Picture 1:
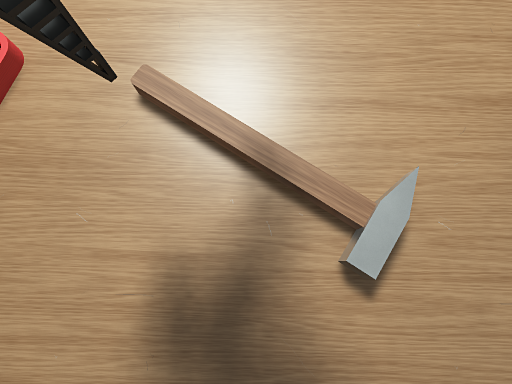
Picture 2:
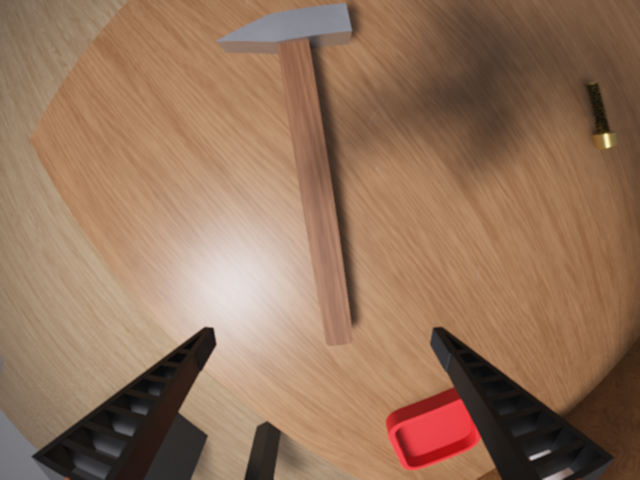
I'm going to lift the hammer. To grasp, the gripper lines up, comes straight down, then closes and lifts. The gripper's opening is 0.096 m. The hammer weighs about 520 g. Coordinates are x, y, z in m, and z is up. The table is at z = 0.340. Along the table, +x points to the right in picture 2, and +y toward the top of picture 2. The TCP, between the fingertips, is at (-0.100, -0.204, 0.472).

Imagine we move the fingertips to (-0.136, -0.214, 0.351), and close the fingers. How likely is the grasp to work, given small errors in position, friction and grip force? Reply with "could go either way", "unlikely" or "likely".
unlikely

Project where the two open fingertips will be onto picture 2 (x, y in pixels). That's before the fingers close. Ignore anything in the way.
(223, 269) and (337, 270)

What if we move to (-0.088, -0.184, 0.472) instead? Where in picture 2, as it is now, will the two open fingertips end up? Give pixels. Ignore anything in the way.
(236, 298) and (462, 296)

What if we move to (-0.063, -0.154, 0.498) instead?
(286, 244) and (557, 243)

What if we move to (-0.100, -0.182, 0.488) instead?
(194, 308) and (452, 308)

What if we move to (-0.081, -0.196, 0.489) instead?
(246, 345) and (488, 336)

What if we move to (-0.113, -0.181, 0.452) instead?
(199, 273) and (398, 274)

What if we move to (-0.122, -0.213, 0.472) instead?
(176, 347) and (381, 355)

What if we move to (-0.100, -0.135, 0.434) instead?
(228, 174) and (418, 174)

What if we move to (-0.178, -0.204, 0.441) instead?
(119, 297) and (265, 307)
